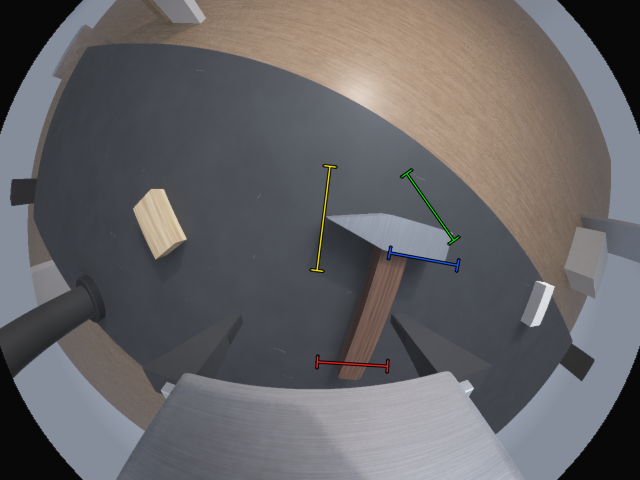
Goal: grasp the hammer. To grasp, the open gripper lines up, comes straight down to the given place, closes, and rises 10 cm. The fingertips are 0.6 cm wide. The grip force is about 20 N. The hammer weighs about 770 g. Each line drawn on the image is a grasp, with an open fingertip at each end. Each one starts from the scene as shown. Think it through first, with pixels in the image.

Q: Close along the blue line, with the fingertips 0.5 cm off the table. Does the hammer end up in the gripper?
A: Open fingertips: [389, 252] and [457, 265]
Way in: a finger hits the hammer at [394, 260].
Answer: No

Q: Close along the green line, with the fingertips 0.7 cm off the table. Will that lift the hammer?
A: Open fingertips: [406, 173] and [453, 240]
Way in: clear.
Between the pads: nothing. They close 0.4 cm to the side of it.
Answer: No
